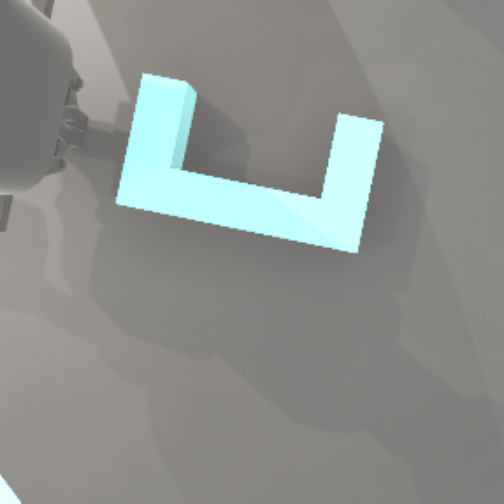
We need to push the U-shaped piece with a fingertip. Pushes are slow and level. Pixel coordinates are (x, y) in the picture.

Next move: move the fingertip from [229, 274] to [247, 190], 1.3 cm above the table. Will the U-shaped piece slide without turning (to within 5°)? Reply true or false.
true
